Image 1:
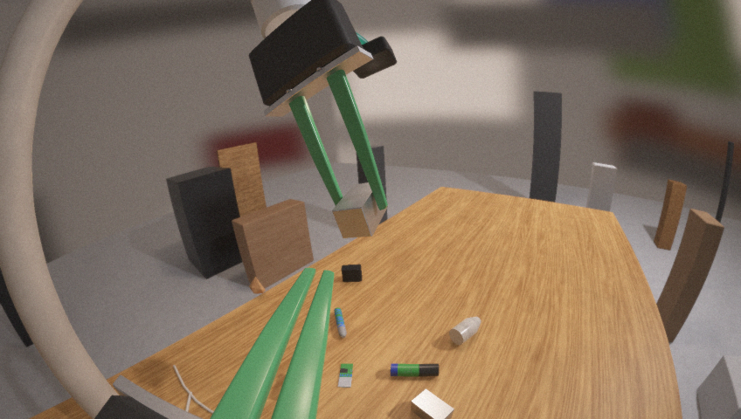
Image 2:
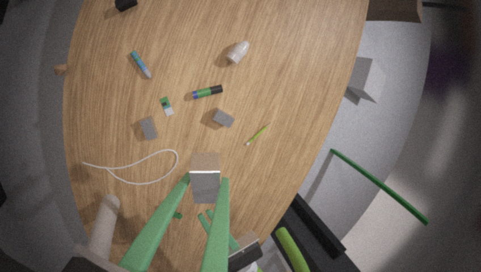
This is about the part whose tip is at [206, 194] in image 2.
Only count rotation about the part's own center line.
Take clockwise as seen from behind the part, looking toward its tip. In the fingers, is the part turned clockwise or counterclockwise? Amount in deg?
Counterclockwise, 12 deg
